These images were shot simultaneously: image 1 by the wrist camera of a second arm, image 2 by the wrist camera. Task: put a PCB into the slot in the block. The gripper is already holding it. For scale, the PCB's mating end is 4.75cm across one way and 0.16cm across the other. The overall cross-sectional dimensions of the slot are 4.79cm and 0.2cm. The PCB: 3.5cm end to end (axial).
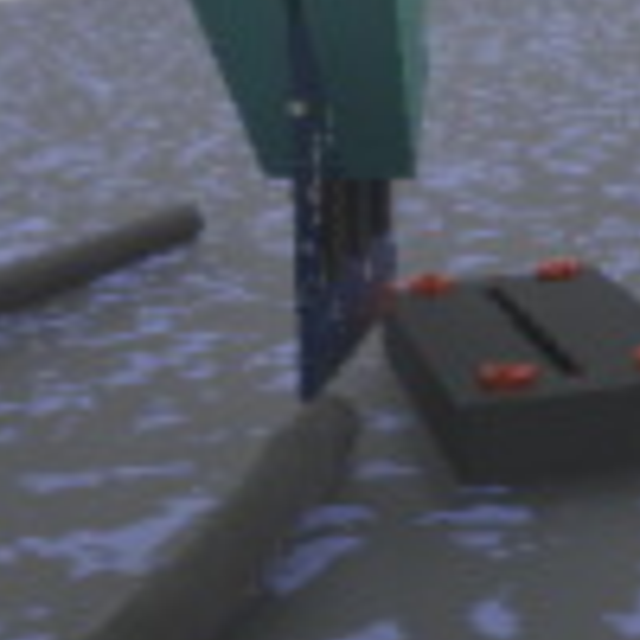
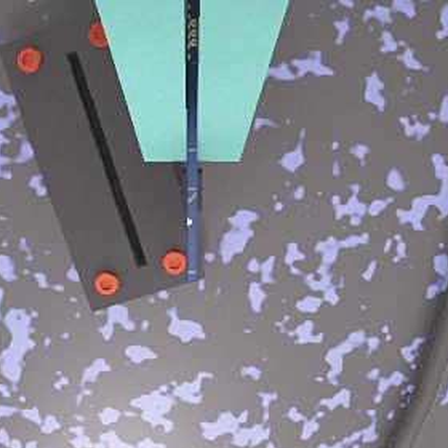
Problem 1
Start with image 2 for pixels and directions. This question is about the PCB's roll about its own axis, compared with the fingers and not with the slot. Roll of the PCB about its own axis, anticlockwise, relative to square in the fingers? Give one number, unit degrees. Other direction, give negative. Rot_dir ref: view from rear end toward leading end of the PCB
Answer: 0
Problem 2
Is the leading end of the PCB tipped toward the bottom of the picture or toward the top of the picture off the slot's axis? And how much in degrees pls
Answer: 1° up
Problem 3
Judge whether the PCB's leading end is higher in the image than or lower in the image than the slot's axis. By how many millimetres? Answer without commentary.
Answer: 8 mm higher
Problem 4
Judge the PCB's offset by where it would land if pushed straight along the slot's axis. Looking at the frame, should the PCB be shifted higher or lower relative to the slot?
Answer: Lower
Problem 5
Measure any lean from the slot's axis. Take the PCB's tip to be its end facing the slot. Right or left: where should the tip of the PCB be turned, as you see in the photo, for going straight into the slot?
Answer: left
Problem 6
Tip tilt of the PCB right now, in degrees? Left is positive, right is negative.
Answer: -3°
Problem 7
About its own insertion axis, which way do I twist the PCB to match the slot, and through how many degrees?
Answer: Counterclockwise, through 16 degrees.
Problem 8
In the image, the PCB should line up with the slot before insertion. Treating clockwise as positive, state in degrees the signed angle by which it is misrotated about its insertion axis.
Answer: +16°
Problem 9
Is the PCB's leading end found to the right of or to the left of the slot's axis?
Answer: Right
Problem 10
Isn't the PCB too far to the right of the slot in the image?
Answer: Yes
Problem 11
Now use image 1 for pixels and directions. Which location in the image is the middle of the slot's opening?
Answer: [528, 326]
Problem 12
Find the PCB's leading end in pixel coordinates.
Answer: [352, 347]
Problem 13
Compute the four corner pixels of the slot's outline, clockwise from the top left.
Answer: [481, 288], [498, 286], [584, 372], [564, 375]
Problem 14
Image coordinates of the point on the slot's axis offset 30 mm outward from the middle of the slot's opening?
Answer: [507, 46]
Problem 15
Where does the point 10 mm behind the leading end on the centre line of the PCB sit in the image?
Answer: [350, 251]
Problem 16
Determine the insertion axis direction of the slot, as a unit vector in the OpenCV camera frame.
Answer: [0.06, 0.99, 0.12]
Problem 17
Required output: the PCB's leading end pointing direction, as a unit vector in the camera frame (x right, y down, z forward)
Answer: [0.00, 0.99, 0.11]
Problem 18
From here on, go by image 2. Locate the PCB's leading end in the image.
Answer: [191, 120]
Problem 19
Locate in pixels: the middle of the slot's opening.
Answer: [107, 159]
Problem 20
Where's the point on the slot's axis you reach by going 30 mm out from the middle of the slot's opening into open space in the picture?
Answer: [90, 173]
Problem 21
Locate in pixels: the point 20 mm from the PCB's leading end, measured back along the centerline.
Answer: [191, 122]
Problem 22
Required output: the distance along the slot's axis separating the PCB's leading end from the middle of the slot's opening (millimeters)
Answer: 1
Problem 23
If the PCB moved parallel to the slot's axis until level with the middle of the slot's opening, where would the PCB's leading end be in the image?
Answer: [191, 120]
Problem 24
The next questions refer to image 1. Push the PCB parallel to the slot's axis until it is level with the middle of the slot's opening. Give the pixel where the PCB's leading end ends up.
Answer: [353, 352]
